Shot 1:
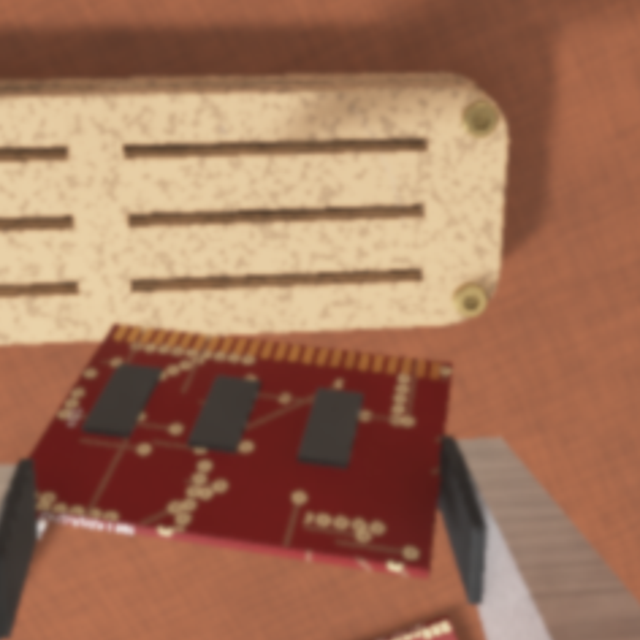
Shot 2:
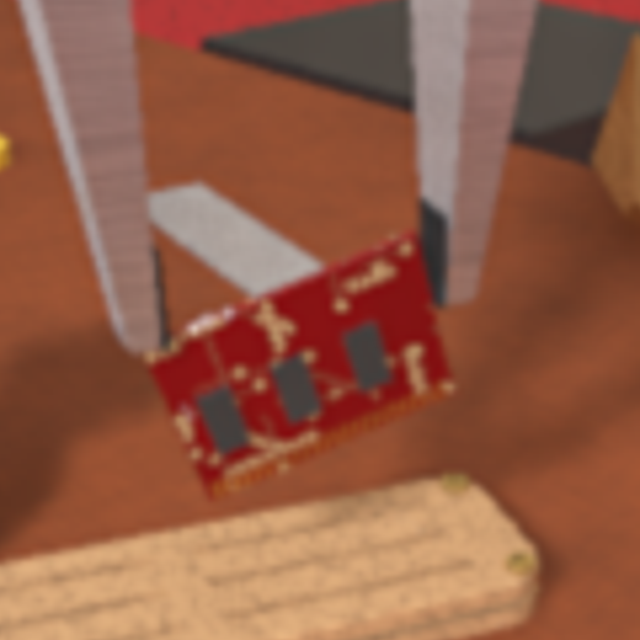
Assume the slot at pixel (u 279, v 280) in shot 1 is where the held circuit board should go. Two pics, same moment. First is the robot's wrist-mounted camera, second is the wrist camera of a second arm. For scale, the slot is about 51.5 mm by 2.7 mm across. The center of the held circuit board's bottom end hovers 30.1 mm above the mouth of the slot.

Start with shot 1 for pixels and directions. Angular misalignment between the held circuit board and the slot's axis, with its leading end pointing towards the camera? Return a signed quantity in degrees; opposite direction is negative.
6
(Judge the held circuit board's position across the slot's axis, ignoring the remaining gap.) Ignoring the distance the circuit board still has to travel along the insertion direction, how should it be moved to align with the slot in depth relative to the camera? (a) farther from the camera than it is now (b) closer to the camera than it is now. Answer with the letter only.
a
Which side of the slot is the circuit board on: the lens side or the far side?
the lens side
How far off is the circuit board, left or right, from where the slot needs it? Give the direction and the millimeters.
1.1 mm left
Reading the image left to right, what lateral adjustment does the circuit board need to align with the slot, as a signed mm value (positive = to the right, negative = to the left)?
+1.1 mm
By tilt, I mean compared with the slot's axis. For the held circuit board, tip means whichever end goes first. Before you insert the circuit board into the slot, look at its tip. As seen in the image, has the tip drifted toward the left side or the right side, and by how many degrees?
The right side, 17 degrees
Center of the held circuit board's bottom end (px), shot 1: [279, 345]
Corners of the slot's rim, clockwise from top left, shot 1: [129, 278], [423, 267], [423, 281], [130, 293]
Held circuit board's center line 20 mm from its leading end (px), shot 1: [242, 443]
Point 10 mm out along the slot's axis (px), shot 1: [282, 307]
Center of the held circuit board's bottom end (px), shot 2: [333, 445]
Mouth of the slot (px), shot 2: [353, 588]
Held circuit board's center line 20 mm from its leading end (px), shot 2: [304, 362]
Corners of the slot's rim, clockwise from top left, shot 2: [225, 613], [469, 559], [475, 565], [229, 620]
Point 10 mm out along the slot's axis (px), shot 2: [352, 546]
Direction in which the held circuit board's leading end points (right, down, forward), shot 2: [0.18, 0.63, 0.76]
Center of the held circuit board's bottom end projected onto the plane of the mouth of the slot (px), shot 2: [338, 578]
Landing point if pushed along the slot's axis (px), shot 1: [270, 257]
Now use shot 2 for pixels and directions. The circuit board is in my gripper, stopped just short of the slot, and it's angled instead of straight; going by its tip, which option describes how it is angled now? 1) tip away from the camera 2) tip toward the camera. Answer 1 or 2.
1
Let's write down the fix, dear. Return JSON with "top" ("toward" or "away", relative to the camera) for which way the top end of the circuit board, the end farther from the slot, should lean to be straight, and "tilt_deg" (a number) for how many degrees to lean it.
{"top": "away", "tilt_deg": 12}
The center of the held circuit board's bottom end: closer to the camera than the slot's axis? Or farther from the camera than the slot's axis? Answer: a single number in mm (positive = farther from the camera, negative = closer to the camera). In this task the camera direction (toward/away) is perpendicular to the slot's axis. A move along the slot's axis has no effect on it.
3.9
